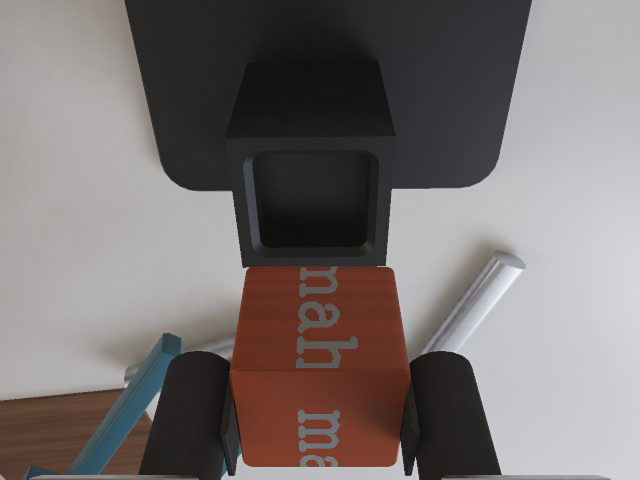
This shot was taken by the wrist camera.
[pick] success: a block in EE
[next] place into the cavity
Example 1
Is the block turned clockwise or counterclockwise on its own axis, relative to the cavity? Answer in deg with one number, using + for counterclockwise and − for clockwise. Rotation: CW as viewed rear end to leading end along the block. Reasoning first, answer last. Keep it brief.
Across its leading end, its midline runs from [250, 317] to [389, 317]
Matched to the cavity, that would run from [251, 318] to [389, 317]
So it's rolled about 1° clockwise
Final answer: -1
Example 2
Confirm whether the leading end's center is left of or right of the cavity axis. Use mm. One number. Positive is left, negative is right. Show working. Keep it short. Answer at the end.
Leading end at [320, 317], cavity at [312, 207]
Gap along the axis ≈ 41.3 mm
Pushed straight in, it lands at [320, 200]
Its miss has a component of 7.7 px right
Scale that way ≈ 3.87 px/mm
Offset = 7.7 / 3.87 = 2.0 mm
Final answer: -2.0
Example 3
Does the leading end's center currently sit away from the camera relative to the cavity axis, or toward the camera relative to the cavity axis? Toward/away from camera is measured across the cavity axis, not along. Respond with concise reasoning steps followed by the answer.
Leading end at [320, 317], cavity at [312, 207]
Gap along the axis ≈ 41.3 mm
Pushed straight in, it lands at [320, 200]
Its miss has a component of 7.2 px toward the camera
Scale that way ≈ 3.21 px/mm
Offset = 7.2 / 3.21 = 2.2 mm
Final answer: toward
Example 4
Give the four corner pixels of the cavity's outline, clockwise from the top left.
[250, 158], [371, 156], [367, 251], [260, 252]
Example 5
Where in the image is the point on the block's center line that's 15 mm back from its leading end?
[320, 379]
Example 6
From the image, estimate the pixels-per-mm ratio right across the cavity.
3.9
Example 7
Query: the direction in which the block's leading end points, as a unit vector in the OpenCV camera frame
[0.00, -0.62, 0.79]
